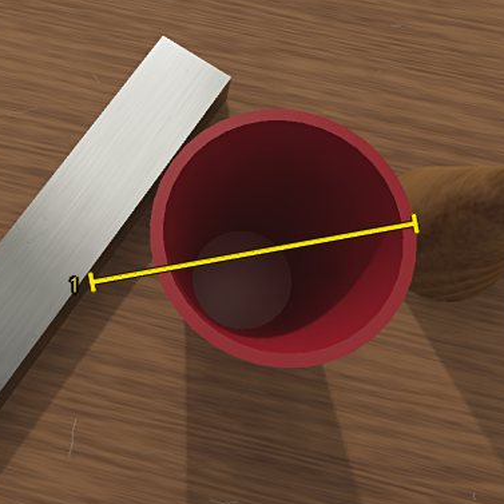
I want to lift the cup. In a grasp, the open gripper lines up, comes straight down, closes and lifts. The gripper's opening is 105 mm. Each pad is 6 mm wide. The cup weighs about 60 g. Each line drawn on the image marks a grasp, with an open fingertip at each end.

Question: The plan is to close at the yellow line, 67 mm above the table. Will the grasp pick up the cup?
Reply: Yes.
